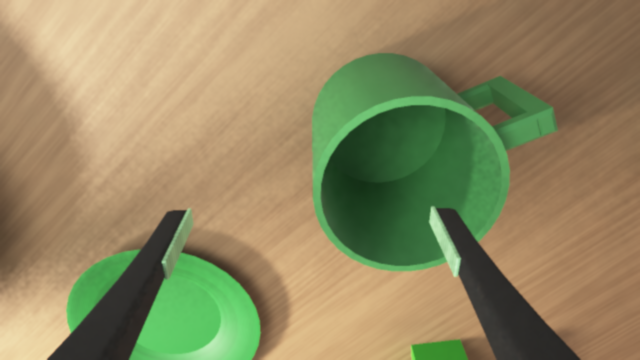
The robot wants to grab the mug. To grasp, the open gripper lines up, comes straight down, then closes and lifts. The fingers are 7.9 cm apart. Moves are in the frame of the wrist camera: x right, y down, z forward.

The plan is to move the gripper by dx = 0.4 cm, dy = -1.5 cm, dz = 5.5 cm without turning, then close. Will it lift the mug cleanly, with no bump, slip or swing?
Yes.

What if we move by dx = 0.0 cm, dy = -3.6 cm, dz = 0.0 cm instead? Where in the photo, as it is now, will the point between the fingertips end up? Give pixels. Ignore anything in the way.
[312, 108]
